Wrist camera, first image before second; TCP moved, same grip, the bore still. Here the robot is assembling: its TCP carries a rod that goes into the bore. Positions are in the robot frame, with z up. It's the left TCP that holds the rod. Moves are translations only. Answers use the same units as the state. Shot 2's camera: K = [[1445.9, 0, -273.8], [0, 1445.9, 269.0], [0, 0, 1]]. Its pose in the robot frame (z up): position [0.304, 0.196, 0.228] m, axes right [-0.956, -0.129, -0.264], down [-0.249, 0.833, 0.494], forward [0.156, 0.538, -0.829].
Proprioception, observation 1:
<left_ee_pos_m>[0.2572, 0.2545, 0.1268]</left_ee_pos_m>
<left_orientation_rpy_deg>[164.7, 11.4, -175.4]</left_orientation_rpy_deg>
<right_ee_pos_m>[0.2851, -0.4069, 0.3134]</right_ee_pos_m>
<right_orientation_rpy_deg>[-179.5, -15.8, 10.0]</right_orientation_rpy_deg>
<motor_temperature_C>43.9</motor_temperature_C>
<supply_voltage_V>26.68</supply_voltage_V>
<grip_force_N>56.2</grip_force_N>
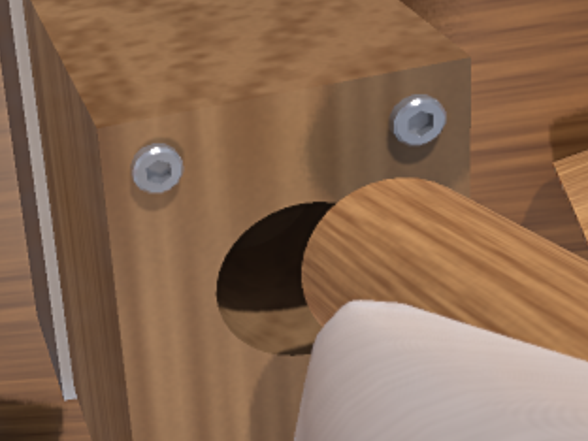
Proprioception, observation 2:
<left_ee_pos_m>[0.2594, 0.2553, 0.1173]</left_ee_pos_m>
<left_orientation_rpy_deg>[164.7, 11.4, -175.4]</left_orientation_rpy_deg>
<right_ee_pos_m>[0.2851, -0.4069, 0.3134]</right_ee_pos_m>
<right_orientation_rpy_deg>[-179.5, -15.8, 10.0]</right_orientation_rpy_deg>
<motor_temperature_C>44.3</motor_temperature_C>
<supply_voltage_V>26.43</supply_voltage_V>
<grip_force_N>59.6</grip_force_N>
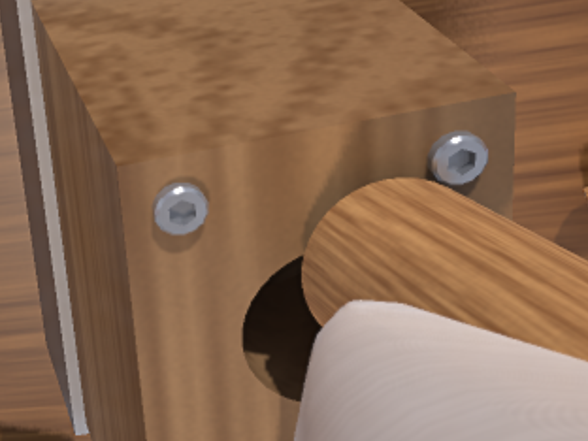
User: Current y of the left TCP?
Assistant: 0.2553
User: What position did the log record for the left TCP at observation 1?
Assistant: [0.2572, 0.2545, 0.1268]
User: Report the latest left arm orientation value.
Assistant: [164.7, 11.4, -175.4]
